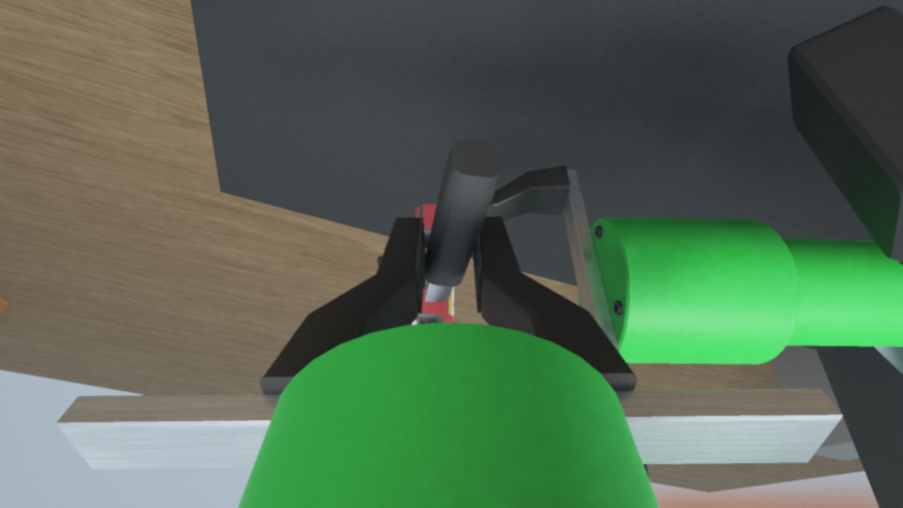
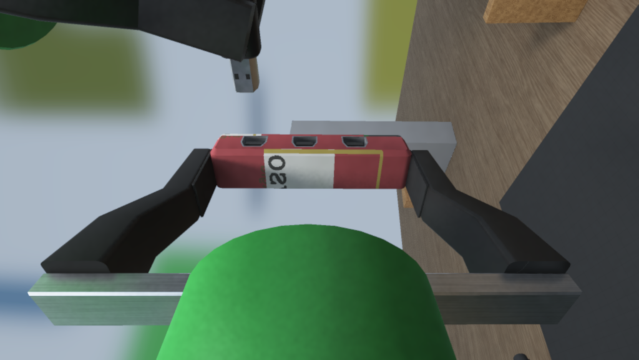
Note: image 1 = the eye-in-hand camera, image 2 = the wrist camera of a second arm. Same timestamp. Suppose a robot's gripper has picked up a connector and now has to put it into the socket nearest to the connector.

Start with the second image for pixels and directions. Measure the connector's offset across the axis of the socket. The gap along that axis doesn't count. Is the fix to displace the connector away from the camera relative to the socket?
Yes
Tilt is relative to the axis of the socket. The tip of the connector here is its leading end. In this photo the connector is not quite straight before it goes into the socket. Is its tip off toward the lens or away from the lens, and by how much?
Away from the lens, 10.6°
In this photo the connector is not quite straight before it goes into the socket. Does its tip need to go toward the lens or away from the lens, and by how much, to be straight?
Toward the lens, 10.6°
